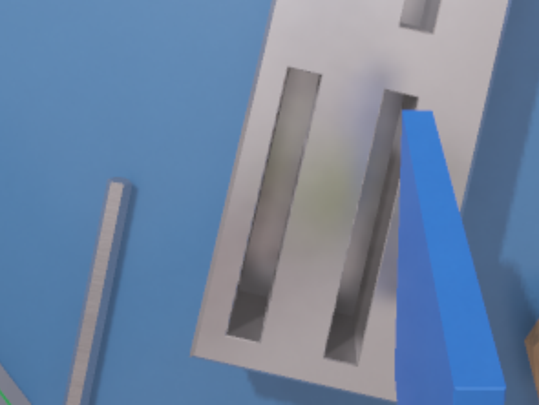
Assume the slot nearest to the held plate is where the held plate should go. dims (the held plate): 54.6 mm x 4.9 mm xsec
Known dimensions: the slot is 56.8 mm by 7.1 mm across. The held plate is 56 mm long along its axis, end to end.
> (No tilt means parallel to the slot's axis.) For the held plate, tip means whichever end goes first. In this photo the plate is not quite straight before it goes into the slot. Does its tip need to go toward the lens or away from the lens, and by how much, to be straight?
Away from the lens, 17.0°

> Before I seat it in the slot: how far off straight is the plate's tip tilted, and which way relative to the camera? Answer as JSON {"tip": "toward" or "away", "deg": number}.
{"tip": "toward", "deg": 17.0}

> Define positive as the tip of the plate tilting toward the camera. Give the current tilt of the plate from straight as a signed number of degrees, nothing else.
17.0

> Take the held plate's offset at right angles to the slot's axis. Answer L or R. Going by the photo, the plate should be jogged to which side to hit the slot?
L

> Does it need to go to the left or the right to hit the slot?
left

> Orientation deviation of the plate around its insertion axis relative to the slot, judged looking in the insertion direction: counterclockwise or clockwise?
counterclockwise

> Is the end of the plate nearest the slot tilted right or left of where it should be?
right

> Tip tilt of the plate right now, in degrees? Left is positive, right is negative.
-4.6°

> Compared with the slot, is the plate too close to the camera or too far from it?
Too close
